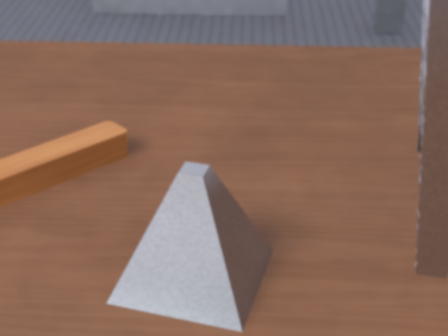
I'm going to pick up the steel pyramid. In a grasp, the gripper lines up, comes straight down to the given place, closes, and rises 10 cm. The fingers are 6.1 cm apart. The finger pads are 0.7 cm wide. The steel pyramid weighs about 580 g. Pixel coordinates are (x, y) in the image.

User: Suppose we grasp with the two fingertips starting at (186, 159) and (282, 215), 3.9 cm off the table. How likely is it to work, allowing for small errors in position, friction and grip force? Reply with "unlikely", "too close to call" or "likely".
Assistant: unlikely
